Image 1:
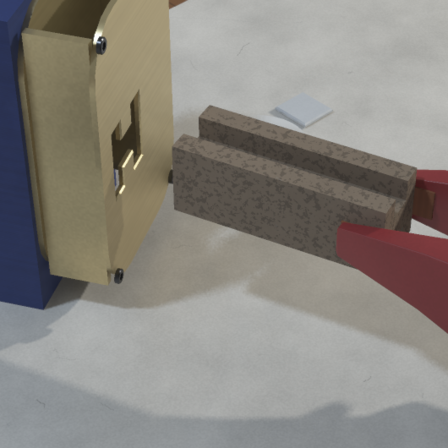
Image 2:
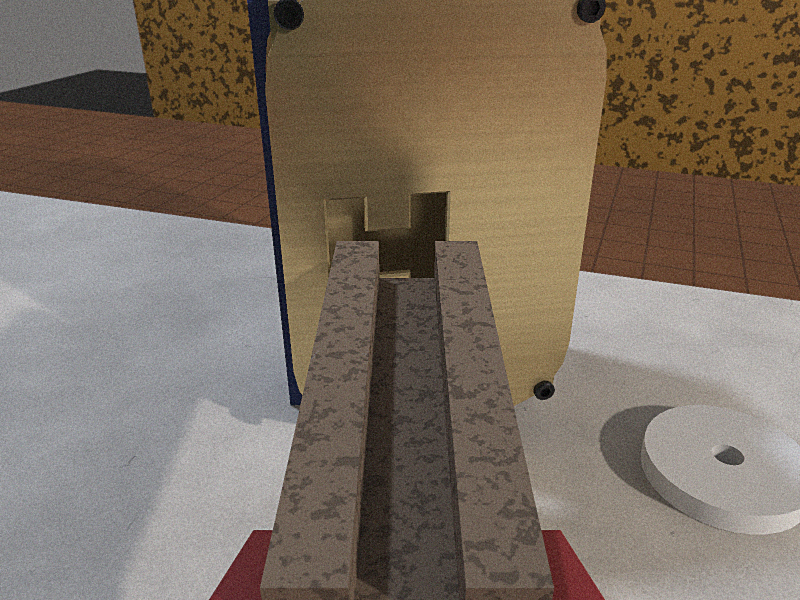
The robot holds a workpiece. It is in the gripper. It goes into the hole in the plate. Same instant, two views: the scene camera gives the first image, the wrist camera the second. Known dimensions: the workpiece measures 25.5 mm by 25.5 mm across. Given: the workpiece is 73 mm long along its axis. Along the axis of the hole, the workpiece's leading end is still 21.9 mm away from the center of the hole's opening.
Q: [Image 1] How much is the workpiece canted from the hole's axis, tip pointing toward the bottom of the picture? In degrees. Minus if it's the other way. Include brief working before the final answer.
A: Tip at (191, 157)
50 mm back along its center line: (332, 201)
If it were straight, that would be at (341, 184)
The difference has a component of 18.1 px toward the bottom of the picture
At about 3.15 px/mm, that's 18.1 / 3.15 = 5.7 mm
Its rear end leans asin(5.7 / 50) = 7° that way, so its tip points toward the top of the picture
So: -7

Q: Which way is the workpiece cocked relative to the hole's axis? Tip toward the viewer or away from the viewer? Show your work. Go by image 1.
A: If it were straight, the workpiece would be seen about 75° from end-on
It's seen about 67° from end-on
Its rear end leans 75 - 67 = 8° toward the viewer, so its tip points away from the viewer
So: away

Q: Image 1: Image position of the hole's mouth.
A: (127, 145)

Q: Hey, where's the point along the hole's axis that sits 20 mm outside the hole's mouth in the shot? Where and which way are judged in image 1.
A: (186, 156)

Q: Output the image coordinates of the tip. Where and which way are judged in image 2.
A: (406, 301)

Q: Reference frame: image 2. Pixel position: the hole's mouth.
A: (388, 253)

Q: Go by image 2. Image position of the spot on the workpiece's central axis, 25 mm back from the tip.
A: (406, 379)

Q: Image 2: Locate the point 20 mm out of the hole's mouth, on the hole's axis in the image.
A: (405, 296)

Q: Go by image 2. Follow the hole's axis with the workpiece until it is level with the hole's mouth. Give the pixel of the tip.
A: (388, 253)

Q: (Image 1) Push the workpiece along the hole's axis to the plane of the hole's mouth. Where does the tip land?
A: (127, 145)
